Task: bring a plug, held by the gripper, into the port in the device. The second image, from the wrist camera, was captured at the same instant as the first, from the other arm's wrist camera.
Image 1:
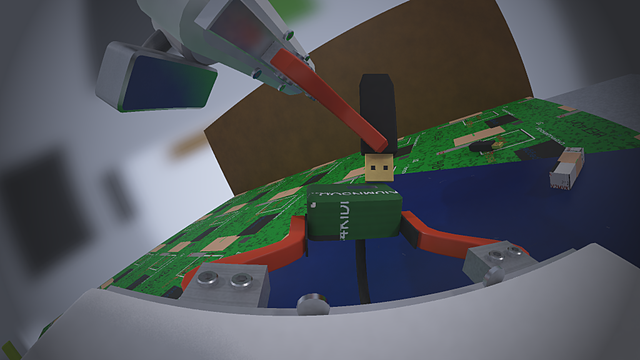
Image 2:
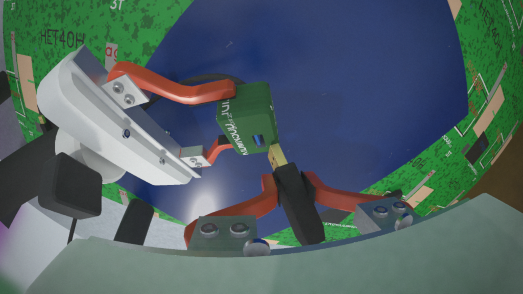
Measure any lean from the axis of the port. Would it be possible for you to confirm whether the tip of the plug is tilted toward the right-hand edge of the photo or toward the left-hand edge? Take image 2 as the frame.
It is tilted toward the left-hand edge.

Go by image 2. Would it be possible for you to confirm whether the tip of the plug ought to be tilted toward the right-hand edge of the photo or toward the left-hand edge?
It ought to be tilted toward the right-hand edge.

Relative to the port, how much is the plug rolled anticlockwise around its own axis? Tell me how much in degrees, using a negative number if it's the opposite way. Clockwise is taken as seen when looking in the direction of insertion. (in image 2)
-13.3

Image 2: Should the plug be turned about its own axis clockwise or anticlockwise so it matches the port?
anticlockwise

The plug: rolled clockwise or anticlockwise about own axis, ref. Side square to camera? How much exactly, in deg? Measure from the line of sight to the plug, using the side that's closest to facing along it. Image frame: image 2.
16.9° clockwise

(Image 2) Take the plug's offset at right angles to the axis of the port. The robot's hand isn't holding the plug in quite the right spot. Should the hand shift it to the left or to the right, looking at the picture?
It should shift it to the left.

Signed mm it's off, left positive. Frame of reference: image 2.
-6.0 mm

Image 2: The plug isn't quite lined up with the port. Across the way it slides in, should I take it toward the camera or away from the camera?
toward

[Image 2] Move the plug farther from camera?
No
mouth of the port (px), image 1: [362, 187]
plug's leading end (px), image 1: [379, 181]
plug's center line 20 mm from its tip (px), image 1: [378, 136]
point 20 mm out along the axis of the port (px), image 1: [363, 136]
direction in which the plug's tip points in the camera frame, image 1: [-0.02, 1.00, -0.09]
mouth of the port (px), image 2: [259, 141]
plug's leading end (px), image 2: [272, 149]
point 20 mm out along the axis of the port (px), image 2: [262, 183]
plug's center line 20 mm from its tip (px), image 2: [288, 186]
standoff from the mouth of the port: 0.9 mm
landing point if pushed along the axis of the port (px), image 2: [272, 148]
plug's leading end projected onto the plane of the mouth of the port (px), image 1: [379, 183]

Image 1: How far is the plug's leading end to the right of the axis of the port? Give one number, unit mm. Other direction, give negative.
6.9

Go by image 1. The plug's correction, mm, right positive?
-6.9 mm
